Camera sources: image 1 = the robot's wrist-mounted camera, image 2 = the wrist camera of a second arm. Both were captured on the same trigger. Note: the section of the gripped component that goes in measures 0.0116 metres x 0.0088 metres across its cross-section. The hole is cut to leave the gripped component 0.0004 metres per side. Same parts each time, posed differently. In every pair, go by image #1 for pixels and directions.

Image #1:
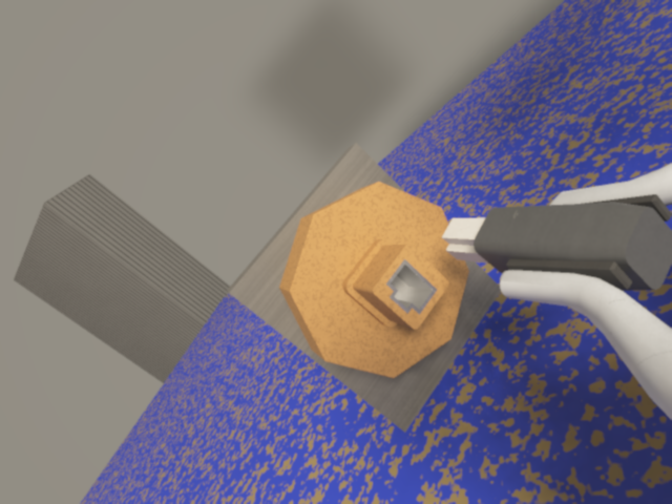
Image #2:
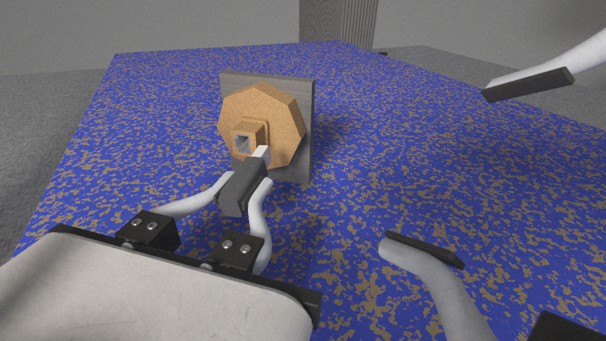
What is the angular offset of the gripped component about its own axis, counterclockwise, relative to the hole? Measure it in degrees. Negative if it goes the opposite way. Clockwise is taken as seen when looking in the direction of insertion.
8
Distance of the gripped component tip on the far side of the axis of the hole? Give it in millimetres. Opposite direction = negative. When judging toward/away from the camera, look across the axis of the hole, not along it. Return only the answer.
11.5
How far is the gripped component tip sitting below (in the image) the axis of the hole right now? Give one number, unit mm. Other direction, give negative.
-14.7
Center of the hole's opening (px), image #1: (412, 286)
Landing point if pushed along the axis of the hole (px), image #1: (447, 239)

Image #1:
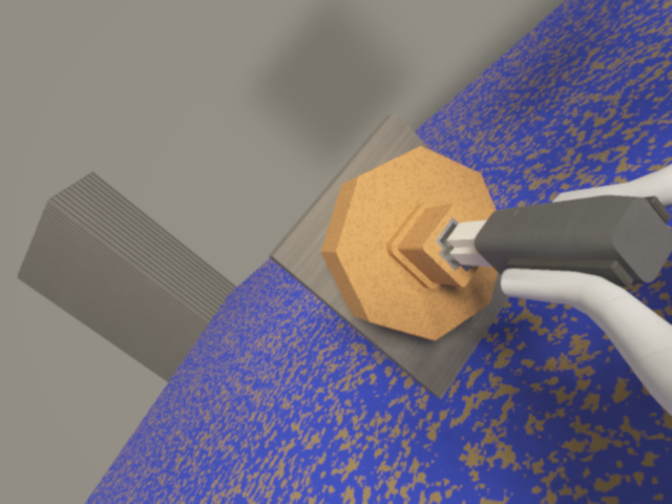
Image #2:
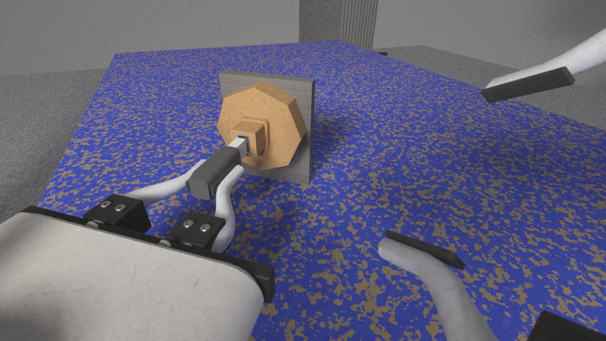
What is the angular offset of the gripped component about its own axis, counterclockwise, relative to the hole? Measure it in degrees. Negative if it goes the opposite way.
0
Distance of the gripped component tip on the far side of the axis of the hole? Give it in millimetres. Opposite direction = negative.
0.0
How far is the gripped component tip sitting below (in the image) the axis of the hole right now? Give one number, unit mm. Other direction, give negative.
0.0
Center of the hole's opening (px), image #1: (459, 244)
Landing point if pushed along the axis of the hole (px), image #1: (459, 244)

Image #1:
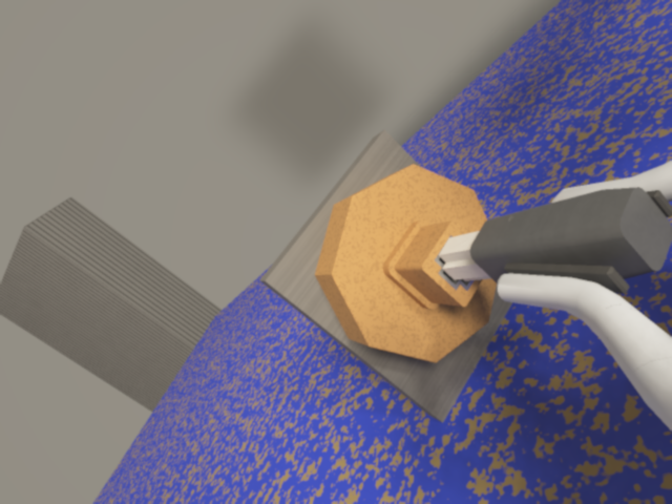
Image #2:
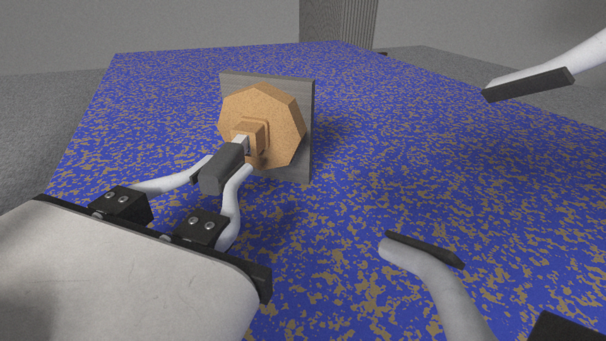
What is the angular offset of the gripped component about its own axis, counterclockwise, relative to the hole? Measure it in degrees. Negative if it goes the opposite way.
-1
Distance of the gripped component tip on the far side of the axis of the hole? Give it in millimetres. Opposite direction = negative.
-1.2
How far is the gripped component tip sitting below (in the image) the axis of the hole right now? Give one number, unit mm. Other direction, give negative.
-1.1
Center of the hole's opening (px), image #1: (459, 263)
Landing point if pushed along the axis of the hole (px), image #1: (455, 259)
